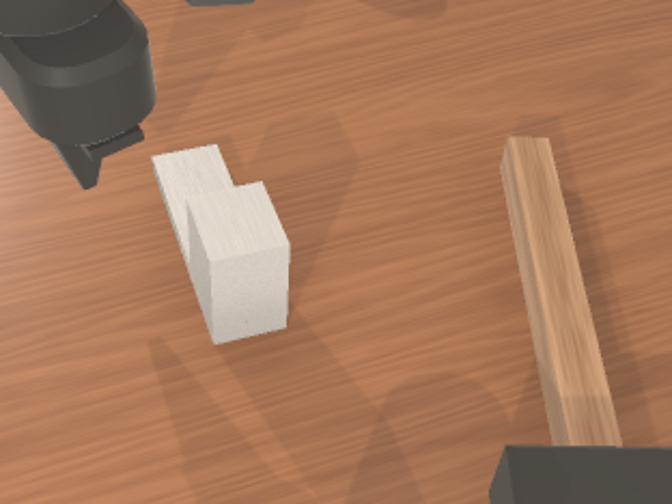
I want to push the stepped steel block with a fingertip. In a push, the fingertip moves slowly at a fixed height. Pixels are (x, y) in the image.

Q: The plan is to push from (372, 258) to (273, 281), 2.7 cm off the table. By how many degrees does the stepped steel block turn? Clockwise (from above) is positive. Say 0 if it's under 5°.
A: 17

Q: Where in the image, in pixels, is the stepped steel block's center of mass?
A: (228, 248)
